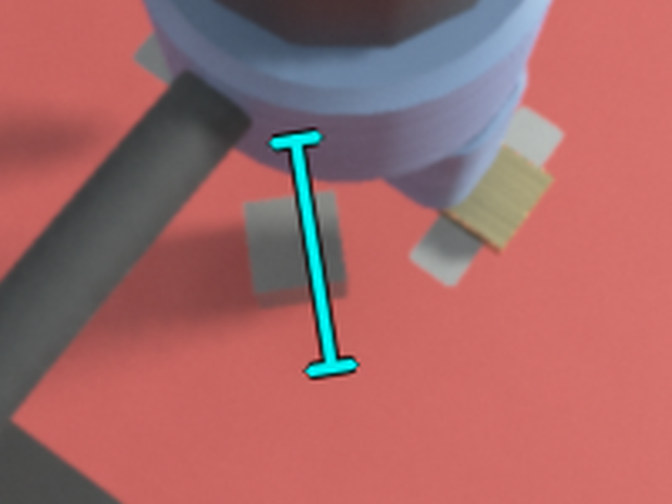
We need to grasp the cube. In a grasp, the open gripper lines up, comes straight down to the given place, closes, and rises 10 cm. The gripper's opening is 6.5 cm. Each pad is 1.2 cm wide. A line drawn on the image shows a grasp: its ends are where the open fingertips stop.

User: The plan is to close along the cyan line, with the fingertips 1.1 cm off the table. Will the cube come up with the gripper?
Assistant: Yes
